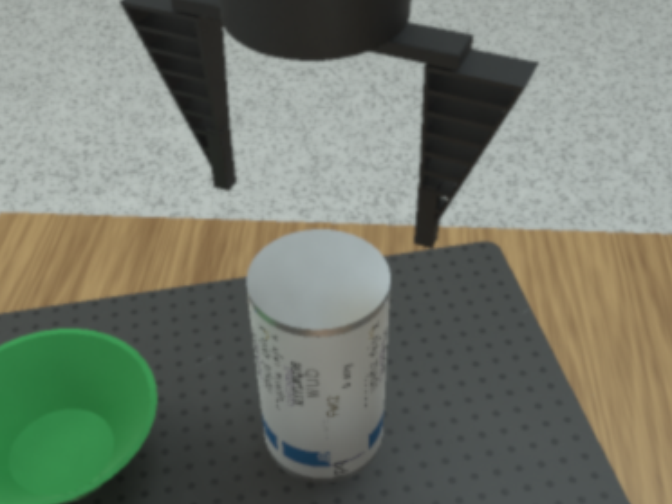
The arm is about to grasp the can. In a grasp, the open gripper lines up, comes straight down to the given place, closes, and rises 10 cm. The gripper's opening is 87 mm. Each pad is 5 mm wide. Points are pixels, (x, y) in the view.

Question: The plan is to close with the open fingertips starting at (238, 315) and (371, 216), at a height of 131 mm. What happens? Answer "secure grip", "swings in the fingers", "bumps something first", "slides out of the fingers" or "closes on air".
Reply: closes on air
